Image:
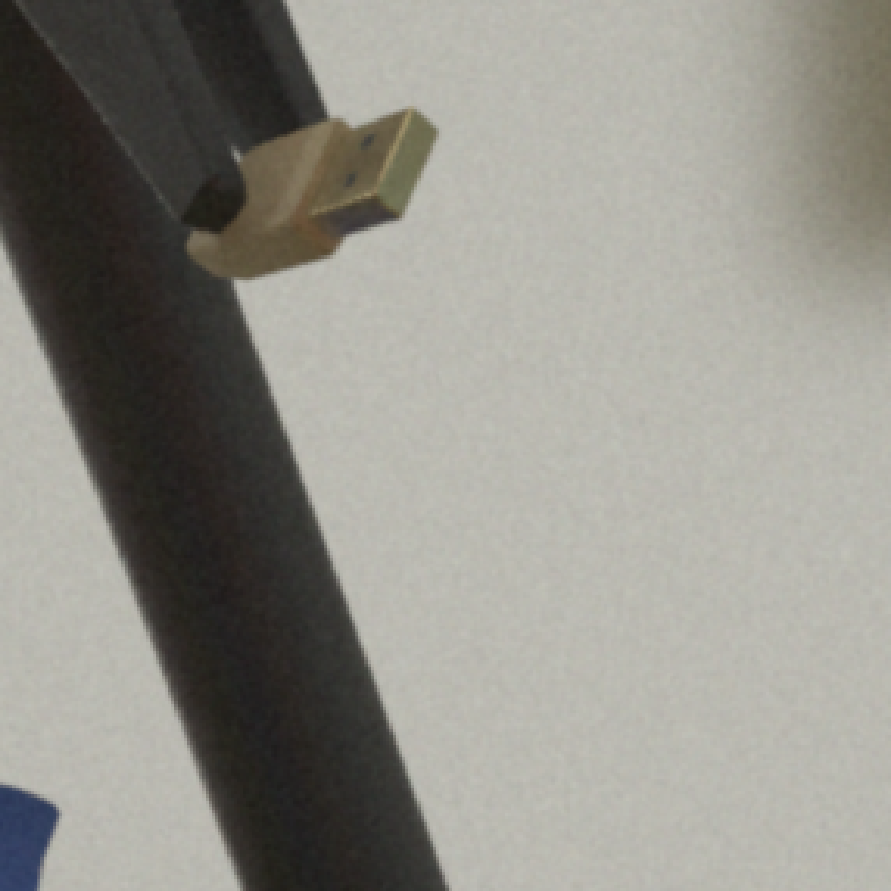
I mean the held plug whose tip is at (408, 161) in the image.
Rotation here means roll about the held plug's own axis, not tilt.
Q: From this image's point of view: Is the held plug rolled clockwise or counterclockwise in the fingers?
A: Clockwise

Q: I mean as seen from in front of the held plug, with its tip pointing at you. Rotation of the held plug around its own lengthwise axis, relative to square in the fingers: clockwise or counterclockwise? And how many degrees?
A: 29.7 degrees clockwise

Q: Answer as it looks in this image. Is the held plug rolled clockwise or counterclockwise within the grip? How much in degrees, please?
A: 29.7 degrees clockwise

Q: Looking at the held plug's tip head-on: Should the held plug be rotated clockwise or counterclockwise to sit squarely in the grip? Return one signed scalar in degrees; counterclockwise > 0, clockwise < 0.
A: 29.7
